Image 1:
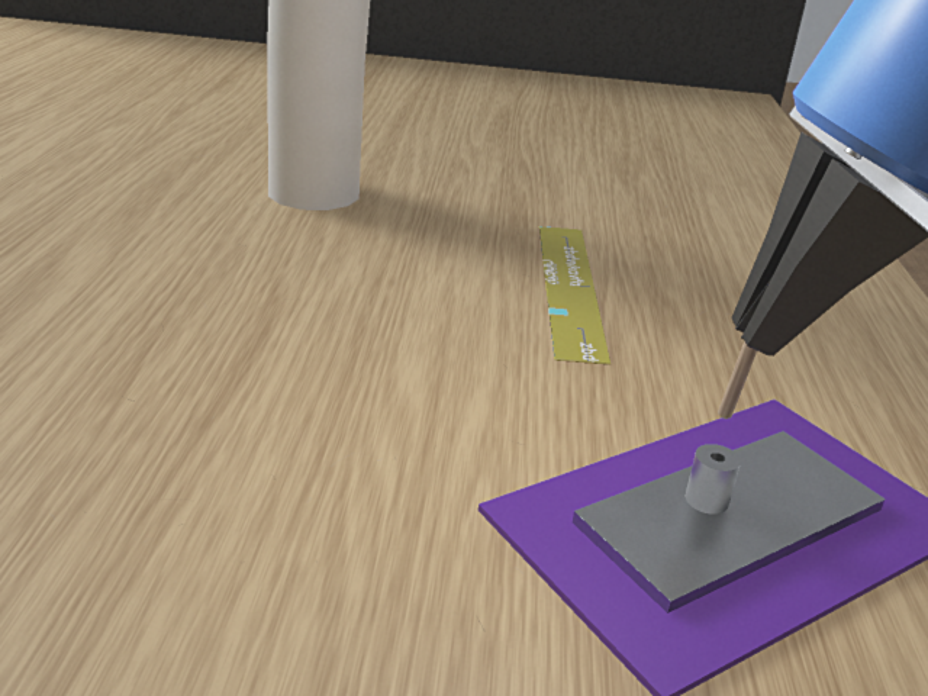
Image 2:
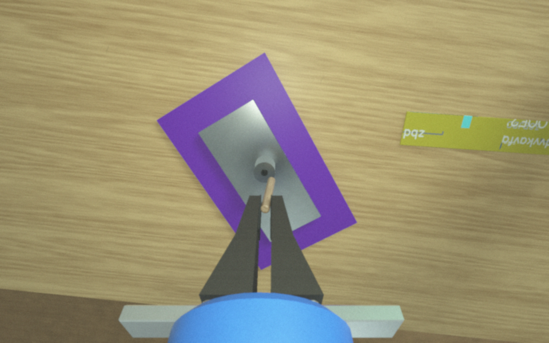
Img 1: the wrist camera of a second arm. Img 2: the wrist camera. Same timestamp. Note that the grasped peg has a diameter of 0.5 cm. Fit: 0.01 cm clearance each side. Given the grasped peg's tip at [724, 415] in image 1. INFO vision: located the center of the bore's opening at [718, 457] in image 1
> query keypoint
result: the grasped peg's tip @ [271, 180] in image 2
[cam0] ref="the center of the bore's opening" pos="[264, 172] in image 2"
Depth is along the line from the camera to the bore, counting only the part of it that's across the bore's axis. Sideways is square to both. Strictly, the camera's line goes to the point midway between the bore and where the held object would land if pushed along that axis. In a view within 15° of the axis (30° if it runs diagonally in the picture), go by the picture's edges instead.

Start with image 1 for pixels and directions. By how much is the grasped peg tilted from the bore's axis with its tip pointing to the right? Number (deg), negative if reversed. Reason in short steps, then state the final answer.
Tip at [724, 415]
20 mm back along its center line: [742, 368]
If it were straight, that would be at [736, 365]
The difference has a component of 5.8 px to the right
At about 3.12 px/mm, that's 5.8 / 3.12 = 1.9 mm
Its rear end leans asin(1.9 / 20) = 5° that way, so its tip points to the left
Answer: -5
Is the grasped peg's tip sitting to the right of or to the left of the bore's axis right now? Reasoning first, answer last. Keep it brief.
Tip at [724, 415], bore at [718, 457]
Gap along the axis ≈ 13.8 mm
Pushed straight in, it lands at [715, 448]
Its miss has a component of 4.6 px to the left
Scale that way ≈ 2.98 px/mm
Offset = 4.6 / 2.98 = 1.5 mm
Answer: left
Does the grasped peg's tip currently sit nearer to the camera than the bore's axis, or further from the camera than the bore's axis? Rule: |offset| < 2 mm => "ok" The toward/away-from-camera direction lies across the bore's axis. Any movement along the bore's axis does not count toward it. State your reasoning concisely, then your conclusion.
Image 1: tip at [724, 415], bore at [718, 457]
Image 2: tip at [271, 180], bore at [264, 172]
Let g be the gap along the axis, d the offset away from image 1's camera, and s the offset to the right in image 1
s ≈ -1.5 mm
In image 1 it looks 14.4 mm out along the axis: 0.83 g + 0.55 d = 14.4
In image 2 it looks 5.3 mm across the axis (right is positive): 0.96 d - 0.29 s = 5.3
Solving: g = 14.0 mm, d = 5.1 mm
Answer: further
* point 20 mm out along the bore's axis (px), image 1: [730, 409]
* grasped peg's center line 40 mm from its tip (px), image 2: [264, 209]
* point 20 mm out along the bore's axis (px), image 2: [263, 182]
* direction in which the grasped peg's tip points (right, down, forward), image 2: [0.08, -0.37, 0.93]
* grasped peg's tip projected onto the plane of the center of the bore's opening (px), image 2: [271, 173]
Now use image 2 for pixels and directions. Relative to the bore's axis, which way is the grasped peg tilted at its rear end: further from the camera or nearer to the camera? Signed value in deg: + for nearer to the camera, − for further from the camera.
-4
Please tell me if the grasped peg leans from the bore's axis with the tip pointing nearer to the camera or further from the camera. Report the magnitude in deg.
nearer, 4°
